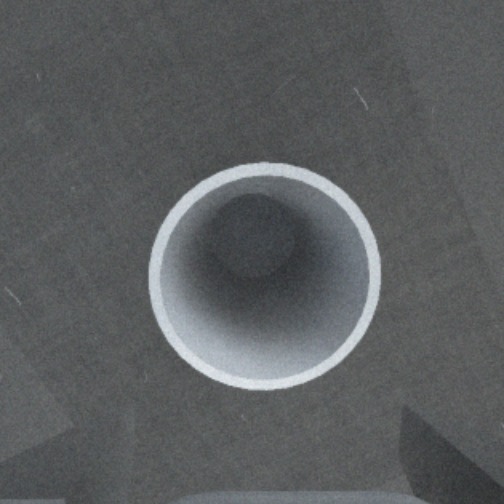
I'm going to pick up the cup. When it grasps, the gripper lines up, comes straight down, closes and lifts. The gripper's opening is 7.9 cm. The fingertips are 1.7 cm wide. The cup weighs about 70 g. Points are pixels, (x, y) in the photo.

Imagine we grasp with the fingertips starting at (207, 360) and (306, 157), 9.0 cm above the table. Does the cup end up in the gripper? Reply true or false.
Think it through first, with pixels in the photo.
Way in: clear.
The fingers overlap it by 2.1 cm from their tips.
Width at the pads: 7.0 cm
Once gripped, the pads press on it head-on.
Weight: about 70 g
Center of mass: (257, 252), 0.4 cm horizontally from the middle of where it's gripped
The pads can hold that.
Answer: true
